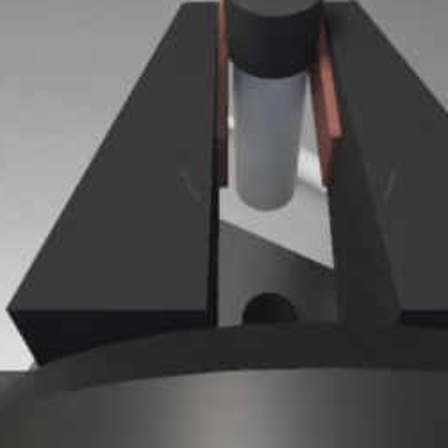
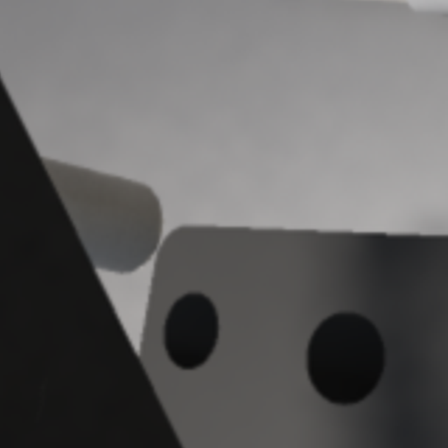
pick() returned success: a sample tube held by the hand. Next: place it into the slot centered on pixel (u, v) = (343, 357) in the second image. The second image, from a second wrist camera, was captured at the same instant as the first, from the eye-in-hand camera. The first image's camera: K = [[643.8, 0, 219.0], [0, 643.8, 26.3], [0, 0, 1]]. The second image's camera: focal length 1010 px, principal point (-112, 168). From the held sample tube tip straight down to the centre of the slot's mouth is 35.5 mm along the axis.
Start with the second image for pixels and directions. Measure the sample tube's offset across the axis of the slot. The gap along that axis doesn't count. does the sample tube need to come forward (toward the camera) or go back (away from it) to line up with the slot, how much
forward, 8.3 mm
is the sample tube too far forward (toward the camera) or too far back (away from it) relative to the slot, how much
too far back, 8.3 mm
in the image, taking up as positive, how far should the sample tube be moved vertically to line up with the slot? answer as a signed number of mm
-10.7 mm
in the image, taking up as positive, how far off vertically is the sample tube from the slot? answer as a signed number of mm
+10.7 mm
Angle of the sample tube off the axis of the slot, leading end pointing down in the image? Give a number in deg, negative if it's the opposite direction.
-1
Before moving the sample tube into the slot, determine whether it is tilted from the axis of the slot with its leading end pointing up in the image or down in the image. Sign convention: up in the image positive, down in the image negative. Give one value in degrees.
1
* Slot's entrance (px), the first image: (270, 320)
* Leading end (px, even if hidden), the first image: (265, 186)
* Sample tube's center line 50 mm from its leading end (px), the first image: (272, 17)
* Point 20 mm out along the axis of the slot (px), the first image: (273, 281)
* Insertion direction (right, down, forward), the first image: [0.02, 0.73, 0.68]
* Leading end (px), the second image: (134, 228)
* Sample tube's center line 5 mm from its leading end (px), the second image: (105, 222)
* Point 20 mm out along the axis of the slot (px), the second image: (242, 335)
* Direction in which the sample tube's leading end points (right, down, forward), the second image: [0.88, 0.21, 0.42]
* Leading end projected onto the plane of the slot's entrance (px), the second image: (315, 277)
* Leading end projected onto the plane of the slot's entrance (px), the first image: (261, 266)
